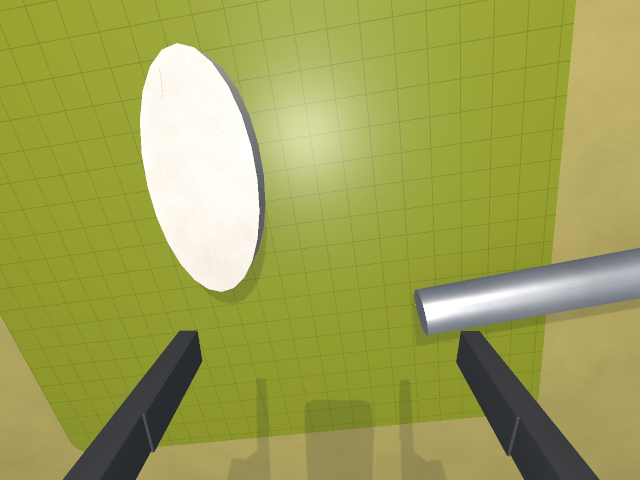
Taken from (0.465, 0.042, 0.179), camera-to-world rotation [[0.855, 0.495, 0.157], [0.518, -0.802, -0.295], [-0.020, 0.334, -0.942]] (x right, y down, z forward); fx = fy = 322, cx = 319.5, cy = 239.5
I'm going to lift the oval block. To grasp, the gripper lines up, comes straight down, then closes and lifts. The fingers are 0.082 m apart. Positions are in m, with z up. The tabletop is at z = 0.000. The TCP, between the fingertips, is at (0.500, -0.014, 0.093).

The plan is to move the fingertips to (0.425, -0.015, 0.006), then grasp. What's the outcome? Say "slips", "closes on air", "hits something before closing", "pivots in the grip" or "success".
success

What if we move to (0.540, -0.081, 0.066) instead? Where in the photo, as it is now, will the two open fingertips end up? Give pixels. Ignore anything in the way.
(241, 443) and (412, 445)

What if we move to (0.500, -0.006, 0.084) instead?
(219, 312) and (463, 312)
